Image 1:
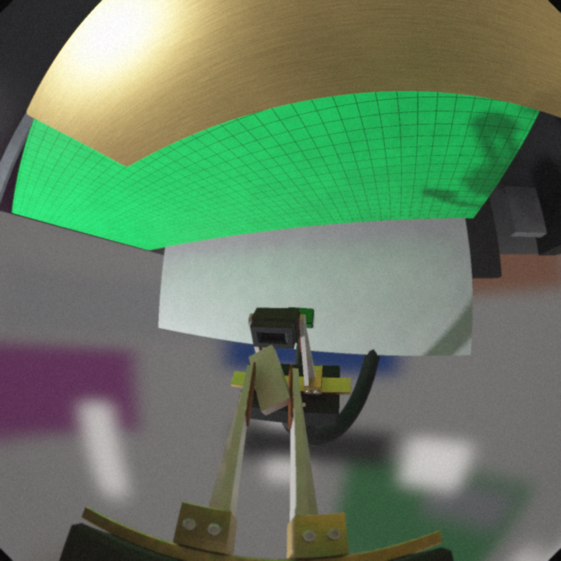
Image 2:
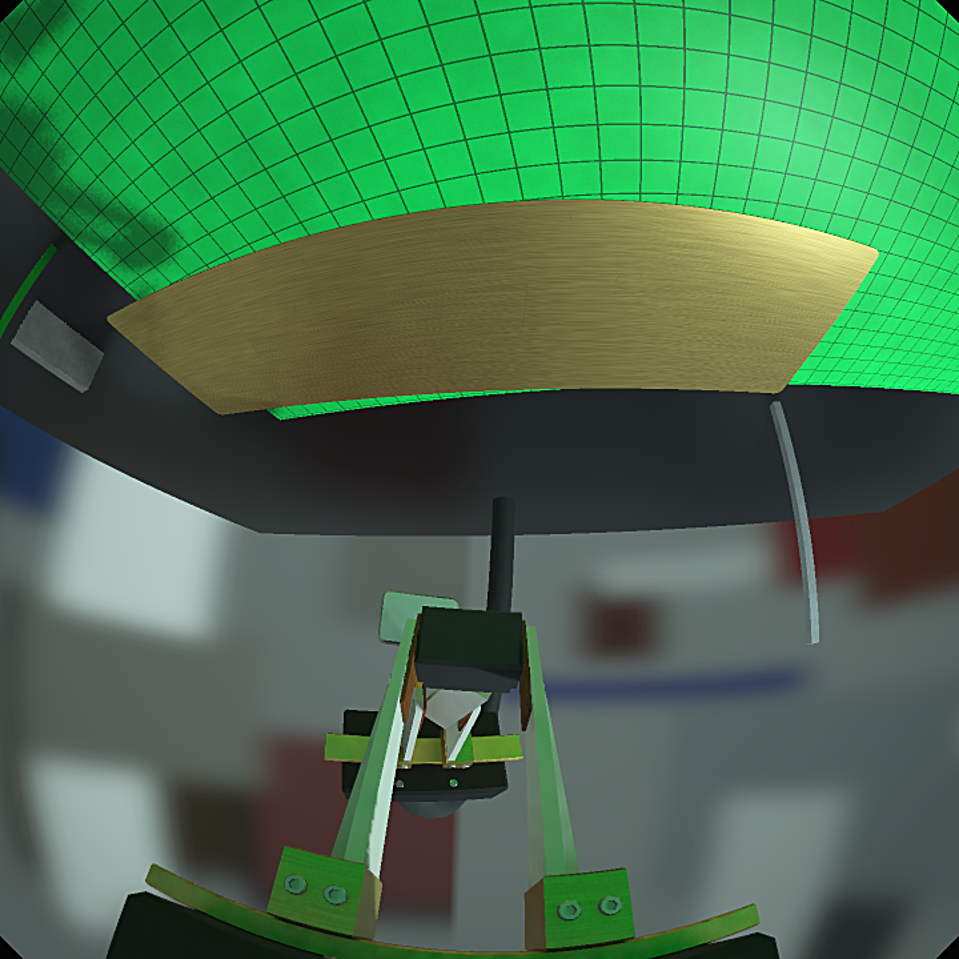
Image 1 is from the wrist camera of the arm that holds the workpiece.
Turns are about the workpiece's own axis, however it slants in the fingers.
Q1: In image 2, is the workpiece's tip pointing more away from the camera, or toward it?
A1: Toward
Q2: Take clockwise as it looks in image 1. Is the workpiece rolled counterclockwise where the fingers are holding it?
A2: Yes
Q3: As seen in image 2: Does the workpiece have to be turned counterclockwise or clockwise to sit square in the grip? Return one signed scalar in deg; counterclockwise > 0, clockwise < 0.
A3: 31
